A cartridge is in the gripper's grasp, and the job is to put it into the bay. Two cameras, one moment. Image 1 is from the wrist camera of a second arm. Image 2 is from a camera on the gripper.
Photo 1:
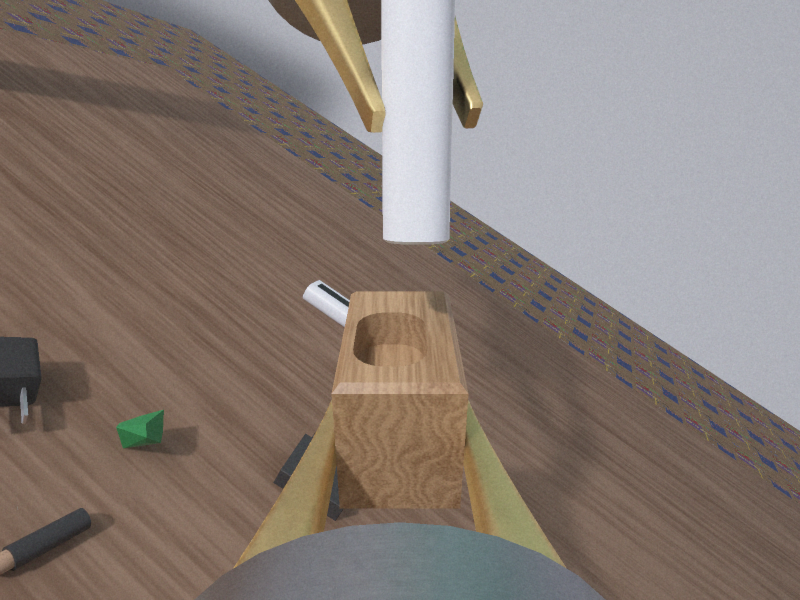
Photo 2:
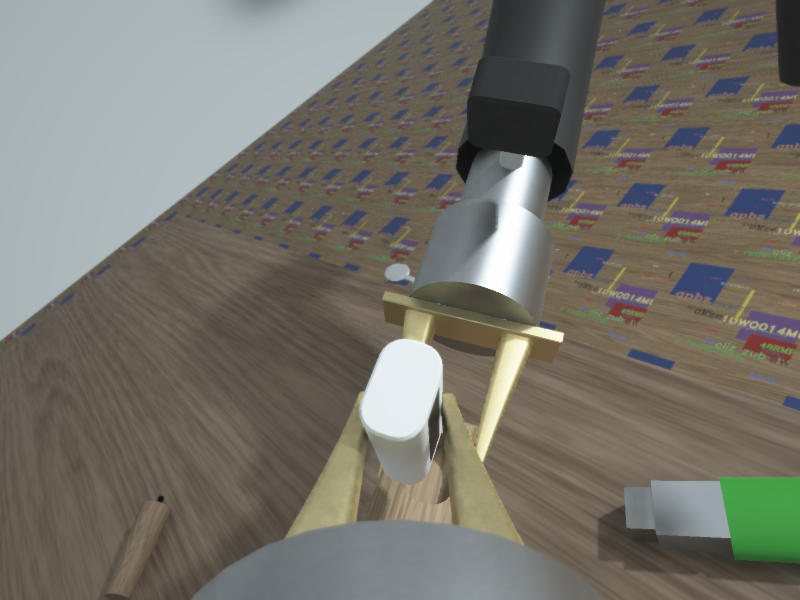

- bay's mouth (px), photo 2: [432, 466]
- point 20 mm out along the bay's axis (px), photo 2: [434, 443]
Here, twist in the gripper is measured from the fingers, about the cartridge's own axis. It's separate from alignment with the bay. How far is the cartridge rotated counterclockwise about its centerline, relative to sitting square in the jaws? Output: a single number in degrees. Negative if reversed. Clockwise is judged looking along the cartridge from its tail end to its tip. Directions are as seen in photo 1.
-18
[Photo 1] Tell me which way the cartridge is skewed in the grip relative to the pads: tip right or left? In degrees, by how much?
left, 3°
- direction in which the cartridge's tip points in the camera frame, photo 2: [0.07, 0.49, 0.87]
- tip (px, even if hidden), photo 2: [412, 445]
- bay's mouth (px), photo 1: [390, 336]
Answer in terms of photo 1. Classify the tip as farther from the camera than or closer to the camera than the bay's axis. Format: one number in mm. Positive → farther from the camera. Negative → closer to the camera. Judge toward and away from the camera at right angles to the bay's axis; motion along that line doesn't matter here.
+6.4
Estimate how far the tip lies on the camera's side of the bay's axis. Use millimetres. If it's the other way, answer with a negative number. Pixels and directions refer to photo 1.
-6.4
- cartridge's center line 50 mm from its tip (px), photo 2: [403, 399]
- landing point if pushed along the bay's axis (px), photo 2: [410, 475]
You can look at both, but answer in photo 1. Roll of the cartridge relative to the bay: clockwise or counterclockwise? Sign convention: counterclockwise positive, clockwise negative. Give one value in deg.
-3
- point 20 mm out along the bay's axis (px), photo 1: [390, 272]
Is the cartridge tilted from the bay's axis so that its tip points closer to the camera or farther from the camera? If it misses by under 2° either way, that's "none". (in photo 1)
closer
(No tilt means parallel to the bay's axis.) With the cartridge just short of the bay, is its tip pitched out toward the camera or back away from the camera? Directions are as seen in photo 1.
Out toward the camera
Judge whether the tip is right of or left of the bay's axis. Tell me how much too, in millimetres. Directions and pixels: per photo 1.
right, 7.0 mm
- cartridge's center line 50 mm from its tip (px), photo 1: [418, 36]
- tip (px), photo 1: [416, 238]
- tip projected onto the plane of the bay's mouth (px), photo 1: [415, 326]
